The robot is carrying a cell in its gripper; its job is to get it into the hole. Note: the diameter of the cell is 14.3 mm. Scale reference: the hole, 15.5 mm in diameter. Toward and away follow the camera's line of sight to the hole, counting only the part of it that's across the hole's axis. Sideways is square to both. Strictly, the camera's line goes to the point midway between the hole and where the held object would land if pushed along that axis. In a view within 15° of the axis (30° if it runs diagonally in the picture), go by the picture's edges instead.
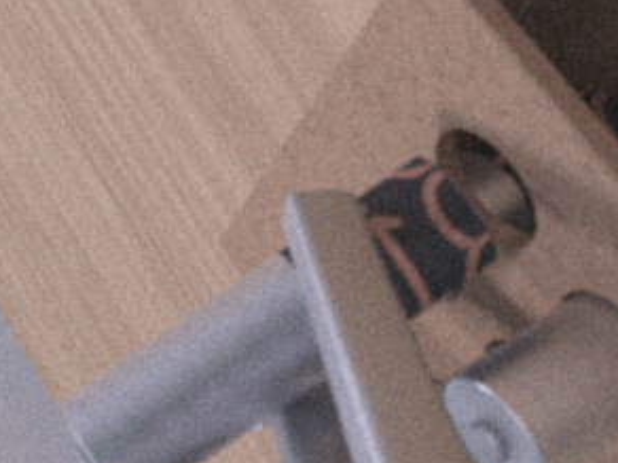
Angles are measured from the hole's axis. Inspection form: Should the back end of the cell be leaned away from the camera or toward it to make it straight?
The back end should be leaned 16° toward the camera.
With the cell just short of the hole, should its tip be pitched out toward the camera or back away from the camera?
Back away from the camera
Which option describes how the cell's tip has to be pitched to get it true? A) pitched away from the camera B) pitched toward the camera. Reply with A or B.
A
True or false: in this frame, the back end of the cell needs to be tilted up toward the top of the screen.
True
